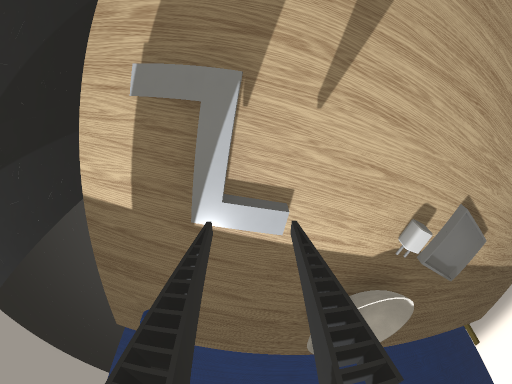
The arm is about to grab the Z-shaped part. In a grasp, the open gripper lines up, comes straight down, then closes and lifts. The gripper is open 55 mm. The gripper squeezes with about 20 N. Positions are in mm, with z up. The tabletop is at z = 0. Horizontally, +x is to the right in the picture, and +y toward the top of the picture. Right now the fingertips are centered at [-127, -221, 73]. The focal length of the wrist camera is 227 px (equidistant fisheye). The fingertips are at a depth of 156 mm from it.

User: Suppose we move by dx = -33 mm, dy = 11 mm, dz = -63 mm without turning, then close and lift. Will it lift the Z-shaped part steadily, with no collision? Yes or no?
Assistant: Yes

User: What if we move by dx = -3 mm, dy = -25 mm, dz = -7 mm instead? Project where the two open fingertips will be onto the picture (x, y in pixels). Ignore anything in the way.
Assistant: [213, 248] and [283, 247]

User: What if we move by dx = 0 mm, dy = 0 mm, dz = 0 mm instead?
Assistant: [212, 227] and [291, 227]

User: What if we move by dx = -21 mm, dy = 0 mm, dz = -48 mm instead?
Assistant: [196, 196] and [258, 195]

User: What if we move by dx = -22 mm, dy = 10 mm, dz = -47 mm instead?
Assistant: [194, 186] and [257, 185]

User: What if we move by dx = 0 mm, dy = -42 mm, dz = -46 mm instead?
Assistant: [223, 234] and [280, 233]

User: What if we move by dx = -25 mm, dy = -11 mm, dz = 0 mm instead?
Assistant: [181, 239] and [255, 239]

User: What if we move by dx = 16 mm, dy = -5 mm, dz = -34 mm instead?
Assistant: [237, 208] and [303, 207]
